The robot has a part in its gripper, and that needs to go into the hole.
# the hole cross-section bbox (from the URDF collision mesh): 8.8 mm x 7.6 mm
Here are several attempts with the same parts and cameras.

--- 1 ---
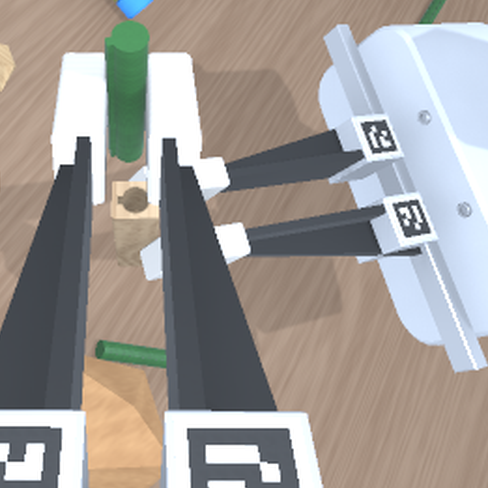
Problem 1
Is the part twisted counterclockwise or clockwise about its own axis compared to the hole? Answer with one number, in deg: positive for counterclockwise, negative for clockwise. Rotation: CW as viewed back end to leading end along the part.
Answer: +17

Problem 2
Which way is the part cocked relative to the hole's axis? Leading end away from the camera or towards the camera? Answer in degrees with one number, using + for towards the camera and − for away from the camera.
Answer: +3

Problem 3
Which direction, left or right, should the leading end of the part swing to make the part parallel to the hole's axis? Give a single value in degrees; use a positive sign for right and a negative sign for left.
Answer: +2

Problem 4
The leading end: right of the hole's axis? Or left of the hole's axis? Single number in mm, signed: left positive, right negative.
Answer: +1.2

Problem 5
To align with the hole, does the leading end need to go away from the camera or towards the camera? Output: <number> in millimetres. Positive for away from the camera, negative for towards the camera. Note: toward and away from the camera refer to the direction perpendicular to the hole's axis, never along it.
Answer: -3.8

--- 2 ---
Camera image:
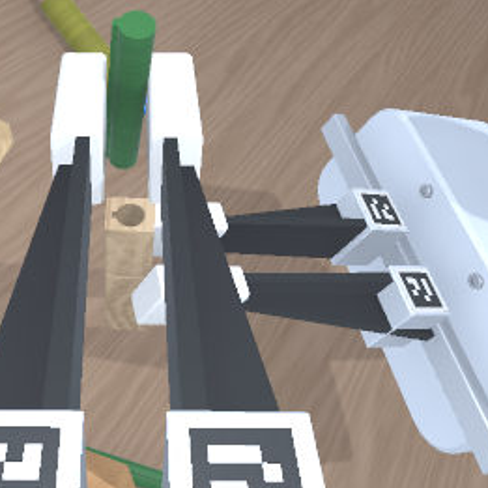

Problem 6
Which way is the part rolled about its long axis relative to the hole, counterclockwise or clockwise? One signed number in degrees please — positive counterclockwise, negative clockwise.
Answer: -4

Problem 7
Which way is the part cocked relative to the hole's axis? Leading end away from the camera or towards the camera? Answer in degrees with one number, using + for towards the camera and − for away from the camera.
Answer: -10

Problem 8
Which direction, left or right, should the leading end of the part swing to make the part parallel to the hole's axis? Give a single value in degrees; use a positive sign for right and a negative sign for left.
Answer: +3

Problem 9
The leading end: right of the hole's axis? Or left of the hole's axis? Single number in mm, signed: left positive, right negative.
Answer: +2.3

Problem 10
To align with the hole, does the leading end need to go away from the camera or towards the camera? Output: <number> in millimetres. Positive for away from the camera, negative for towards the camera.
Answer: -0.1

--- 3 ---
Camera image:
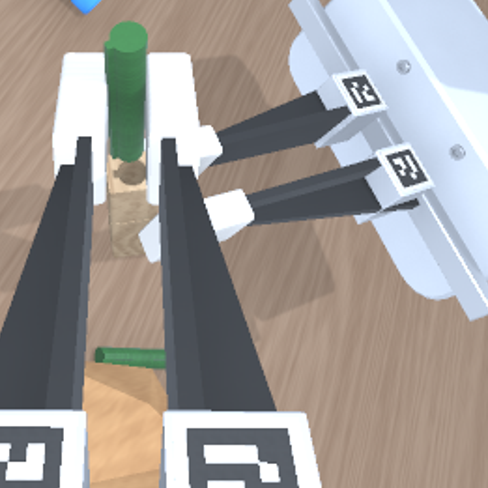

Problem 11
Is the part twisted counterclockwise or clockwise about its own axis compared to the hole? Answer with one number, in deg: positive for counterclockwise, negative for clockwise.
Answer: +19

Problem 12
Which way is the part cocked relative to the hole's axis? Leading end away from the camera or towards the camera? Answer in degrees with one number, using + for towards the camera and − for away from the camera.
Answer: 0

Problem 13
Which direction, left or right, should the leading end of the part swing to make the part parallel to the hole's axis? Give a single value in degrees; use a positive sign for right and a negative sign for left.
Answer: 0

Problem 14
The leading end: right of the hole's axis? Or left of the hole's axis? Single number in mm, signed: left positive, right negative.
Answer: +0.9

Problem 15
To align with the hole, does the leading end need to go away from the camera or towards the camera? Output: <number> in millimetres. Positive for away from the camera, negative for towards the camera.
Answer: -1.4

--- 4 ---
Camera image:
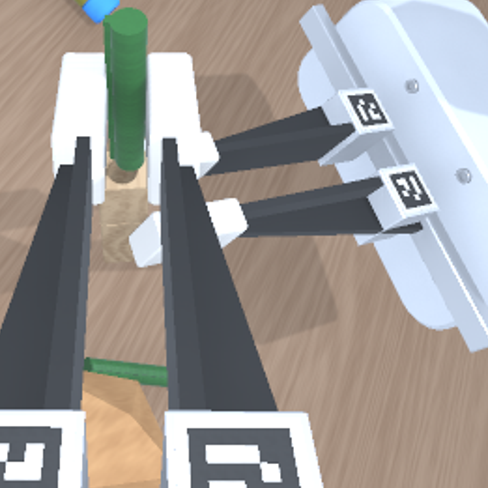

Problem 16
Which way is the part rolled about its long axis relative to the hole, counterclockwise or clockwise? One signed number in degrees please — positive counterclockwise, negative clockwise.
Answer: -14

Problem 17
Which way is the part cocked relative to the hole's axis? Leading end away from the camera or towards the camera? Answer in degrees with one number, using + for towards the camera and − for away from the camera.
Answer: +5

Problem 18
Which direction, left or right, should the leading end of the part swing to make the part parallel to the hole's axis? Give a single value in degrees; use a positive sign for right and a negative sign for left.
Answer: 0

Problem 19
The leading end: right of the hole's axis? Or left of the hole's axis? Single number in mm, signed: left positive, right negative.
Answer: -2.0

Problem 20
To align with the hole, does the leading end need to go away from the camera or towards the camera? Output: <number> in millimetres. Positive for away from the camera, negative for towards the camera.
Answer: +1.1

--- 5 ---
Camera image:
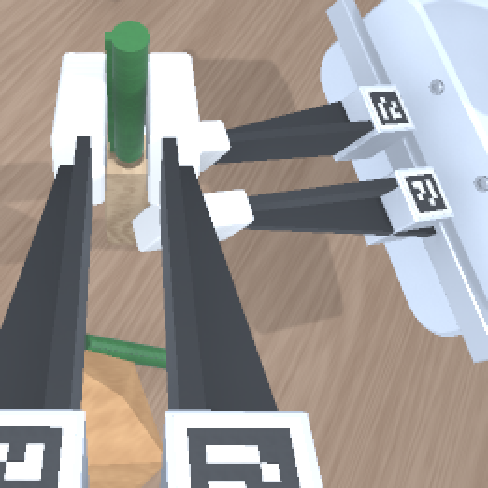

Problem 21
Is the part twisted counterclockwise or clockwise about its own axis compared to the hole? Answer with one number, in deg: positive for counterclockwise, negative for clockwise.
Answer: 0

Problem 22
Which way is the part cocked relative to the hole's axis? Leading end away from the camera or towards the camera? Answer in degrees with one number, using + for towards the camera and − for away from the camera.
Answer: 0

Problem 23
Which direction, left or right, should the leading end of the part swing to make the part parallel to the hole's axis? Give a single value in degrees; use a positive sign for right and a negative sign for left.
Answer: 0

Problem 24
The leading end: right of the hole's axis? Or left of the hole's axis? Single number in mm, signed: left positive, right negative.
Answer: 0.0

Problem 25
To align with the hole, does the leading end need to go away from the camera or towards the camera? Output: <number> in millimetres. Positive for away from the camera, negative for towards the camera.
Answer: 0.0

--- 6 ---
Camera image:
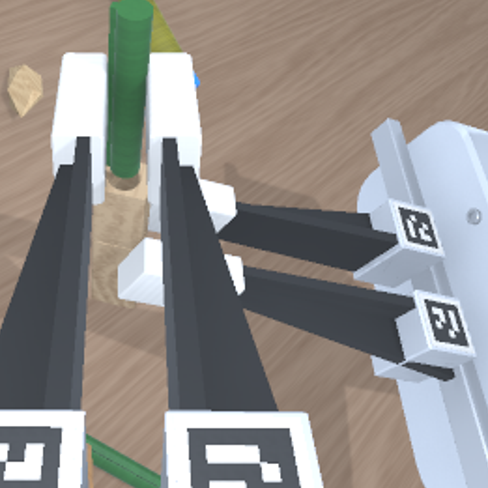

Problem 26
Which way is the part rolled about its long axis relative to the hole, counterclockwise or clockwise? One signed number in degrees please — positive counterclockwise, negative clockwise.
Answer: 0

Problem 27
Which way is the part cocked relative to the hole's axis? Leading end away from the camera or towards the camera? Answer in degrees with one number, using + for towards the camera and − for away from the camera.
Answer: 0

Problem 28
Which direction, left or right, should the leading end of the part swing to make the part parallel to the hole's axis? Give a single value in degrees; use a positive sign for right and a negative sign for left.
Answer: 0

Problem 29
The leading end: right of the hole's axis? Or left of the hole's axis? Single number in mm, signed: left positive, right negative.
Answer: 0.0

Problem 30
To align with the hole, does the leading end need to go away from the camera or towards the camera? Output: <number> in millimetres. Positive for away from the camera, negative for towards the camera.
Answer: 0.0

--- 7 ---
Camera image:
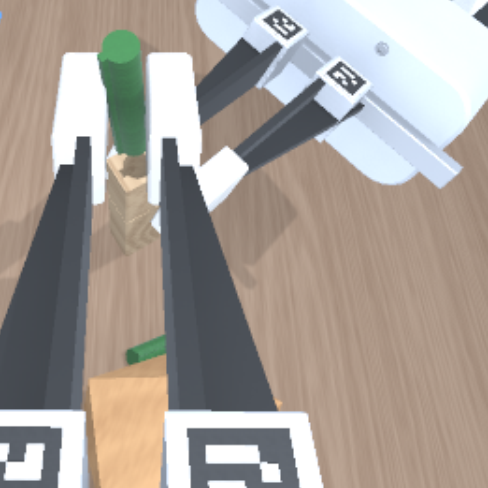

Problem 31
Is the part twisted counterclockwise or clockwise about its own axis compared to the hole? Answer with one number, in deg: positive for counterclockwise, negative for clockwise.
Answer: +1

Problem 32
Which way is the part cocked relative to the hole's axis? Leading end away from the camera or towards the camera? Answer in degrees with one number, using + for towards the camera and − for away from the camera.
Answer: -5

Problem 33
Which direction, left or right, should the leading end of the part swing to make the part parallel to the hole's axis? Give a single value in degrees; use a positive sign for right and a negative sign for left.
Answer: -3

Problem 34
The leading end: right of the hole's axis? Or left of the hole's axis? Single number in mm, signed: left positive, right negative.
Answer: +1.1

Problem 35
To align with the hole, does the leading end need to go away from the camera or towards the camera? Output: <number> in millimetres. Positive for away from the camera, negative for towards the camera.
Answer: -0.8

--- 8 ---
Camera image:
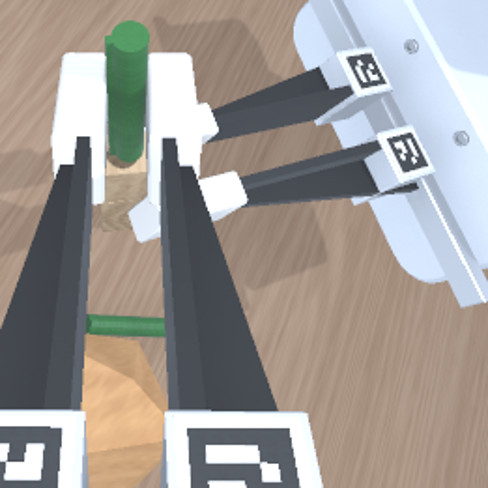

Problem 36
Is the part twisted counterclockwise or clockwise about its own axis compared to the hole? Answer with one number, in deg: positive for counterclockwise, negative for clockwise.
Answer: +5

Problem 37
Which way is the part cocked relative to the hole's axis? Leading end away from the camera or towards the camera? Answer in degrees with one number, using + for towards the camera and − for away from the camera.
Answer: +5

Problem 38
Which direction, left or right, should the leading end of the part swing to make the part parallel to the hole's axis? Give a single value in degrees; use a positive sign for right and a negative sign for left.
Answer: -1

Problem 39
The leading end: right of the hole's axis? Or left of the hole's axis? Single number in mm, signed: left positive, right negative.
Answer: -1.6

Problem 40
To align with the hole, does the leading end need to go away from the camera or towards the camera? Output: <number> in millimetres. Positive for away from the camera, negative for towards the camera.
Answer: -0.3
